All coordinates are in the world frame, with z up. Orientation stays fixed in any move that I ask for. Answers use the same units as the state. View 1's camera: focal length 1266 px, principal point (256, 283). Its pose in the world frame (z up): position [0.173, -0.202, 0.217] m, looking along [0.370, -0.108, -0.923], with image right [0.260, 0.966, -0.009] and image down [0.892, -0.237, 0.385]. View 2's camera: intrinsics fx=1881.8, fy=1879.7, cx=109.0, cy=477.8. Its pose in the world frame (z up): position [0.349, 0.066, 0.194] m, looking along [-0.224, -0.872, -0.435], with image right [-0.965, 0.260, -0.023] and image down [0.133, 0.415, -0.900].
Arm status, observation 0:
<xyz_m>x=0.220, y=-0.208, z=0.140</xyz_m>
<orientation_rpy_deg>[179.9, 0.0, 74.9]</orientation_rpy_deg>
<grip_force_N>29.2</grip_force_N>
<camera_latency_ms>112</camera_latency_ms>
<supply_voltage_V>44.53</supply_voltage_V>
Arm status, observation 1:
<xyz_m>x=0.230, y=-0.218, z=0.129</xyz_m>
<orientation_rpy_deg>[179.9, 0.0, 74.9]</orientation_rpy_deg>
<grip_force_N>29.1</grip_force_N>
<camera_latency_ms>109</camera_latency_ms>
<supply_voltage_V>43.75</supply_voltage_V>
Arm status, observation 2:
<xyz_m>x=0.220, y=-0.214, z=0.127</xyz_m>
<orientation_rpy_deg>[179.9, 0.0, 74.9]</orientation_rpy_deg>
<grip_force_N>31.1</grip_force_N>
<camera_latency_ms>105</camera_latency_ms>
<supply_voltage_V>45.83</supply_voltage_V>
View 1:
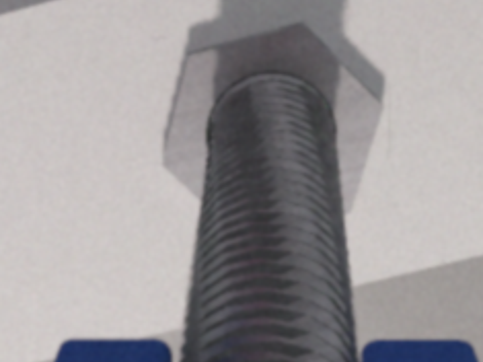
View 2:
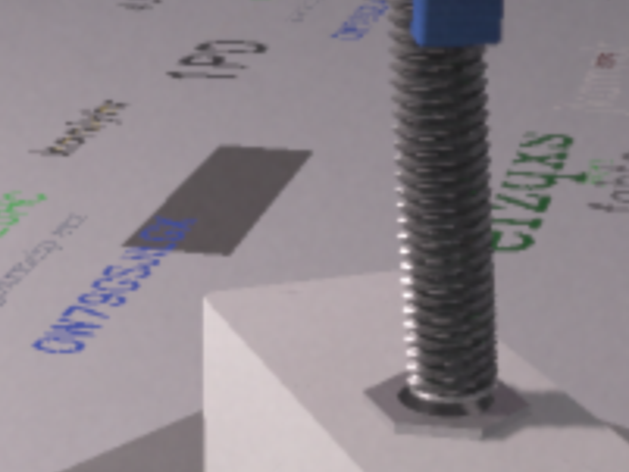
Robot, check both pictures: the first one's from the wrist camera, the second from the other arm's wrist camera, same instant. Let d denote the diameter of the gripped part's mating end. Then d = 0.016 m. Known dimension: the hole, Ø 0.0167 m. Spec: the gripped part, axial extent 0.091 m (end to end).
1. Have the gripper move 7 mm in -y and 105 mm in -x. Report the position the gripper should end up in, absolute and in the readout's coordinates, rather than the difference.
x=0.115, y=-0.221, z=0.127
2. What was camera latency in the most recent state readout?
105 ms
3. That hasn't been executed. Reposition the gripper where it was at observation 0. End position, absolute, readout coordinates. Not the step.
x=0.220, y=-0.208, z=0.140
